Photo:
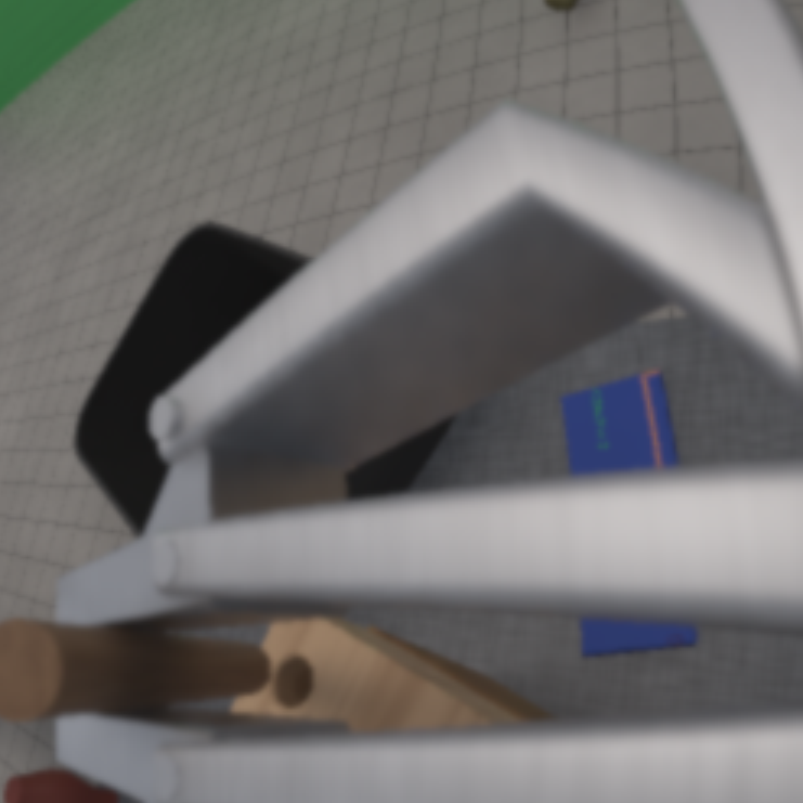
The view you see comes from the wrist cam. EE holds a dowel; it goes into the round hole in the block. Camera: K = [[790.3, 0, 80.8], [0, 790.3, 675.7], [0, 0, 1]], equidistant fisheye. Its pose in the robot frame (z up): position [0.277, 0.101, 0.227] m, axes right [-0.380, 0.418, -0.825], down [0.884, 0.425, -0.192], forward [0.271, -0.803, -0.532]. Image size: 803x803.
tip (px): [246, 669]
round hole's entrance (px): [291, 682]
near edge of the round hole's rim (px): [310, 687]
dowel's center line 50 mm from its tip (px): [152, 669]
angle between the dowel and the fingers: 52°
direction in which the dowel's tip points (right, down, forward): [0.47, -0.01, 0.88]
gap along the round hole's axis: 14.3 mm
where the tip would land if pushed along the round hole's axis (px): [291, 682]

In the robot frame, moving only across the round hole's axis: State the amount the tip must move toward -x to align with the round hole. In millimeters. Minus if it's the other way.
0.0

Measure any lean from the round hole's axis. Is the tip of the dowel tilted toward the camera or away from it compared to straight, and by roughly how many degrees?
Away from the camera, 31°

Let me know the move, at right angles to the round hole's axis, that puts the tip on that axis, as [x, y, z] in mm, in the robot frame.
[0.0, 0.1, 0.0]

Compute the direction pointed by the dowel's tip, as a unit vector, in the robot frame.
[0.05, -0.51, -0.86]

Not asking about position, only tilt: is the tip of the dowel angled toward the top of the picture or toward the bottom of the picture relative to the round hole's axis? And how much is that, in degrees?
up, 4°

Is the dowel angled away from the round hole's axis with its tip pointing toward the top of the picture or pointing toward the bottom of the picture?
up
